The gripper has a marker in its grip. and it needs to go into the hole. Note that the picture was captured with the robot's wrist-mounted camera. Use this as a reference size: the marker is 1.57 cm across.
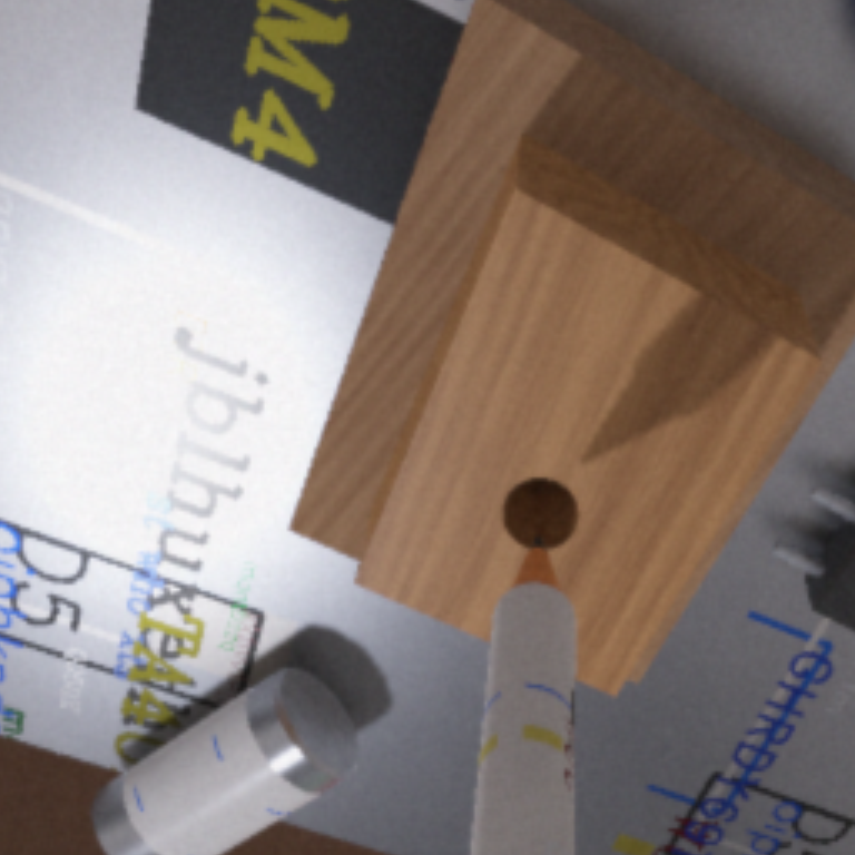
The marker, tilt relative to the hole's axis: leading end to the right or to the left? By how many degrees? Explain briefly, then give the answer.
Leading end at [538, 539]
50 mm back along its center line: [531, 674]
If it were straight, that would be at [532, 673]
The difference has a component of 0.9 px to the left
At about 5.58 px/mm, that's 0.9 / 5.58 = 0.2 mm
Its back end leans asin(0.2 / 50) = 0° that way
=> 0°

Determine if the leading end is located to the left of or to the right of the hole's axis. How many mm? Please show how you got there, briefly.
Leading end at [538, 539], hole at [540, 514]
Gap along the axis ≈ 17.6 mm
Pushed straight in, it lands at [540, 500]
Its miss has a component of 0.7 px to the left
Scale that way ≈ 4.59 px/mm
Offset = 0.7 / 4.59 = 0.2 mm
=> Left, 0.2 mm

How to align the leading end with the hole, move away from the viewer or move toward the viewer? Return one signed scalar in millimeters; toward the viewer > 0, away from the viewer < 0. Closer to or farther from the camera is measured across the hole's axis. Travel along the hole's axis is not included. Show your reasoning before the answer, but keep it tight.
Leading end at [538, 539], hole at [540, 514]
Gap along the axis ≈ 17.6 mm
Pushed straight in, it lands at [540, 500]
Its miss has a component of 14.0 px toward the viewer
Scale that way ≈ 4.37 px/mm
Offset = 14.0 / 4.37 = 3.2 mm
=> -3.2
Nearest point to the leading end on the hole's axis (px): [538, 554]
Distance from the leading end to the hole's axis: 3.2 mm
